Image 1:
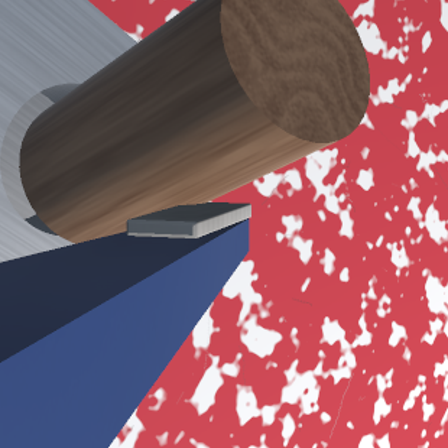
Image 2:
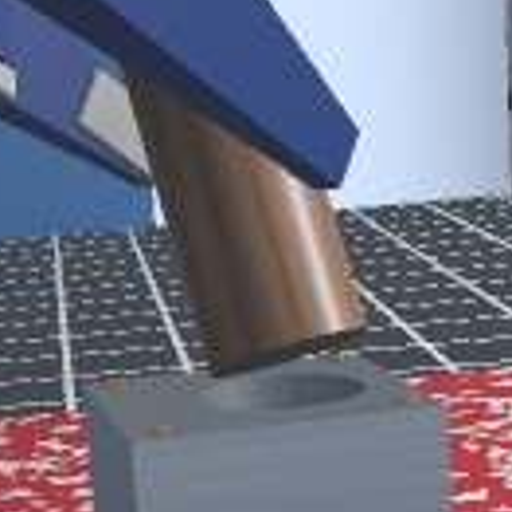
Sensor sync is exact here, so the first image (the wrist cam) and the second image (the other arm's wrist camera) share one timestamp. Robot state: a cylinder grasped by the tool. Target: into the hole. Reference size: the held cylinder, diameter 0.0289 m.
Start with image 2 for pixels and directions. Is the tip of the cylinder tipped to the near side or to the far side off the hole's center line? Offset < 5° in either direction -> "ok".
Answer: Near side
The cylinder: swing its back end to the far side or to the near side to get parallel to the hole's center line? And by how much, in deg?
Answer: Near side, 17°
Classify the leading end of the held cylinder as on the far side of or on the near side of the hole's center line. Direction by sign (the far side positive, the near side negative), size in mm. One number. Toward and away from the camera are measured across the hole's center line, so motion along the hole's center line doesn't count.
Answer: -1
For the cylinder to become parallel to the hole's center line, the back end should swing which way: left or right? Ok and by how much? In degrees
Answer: Right, 13°
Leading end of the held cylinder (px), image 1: x=90, y=172
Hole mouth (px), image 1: x=73, y=159
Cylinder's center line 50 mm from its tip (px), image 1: x=256, y=74
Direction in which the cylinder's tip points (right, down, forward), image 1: [-0.64, 0.35, 0.68]
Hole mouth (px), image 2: x=282, y=391
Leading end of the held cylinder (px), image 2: x=288, y=353
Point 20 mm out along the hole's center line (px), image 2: x=275, y=279
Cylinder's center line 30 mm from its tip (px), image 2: x=240, y=190
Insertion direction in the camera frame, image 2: [0.09, 0.97, 0.24]
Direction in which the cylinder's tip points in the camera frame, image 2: [0.27, 0.96, -0.07]
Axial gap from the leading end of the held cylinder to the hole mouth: 7 mm
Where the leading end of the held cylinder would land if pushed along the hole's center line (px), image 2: x=291, y=392
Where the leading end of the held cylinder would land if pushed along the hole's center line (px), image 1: x=72, y=170
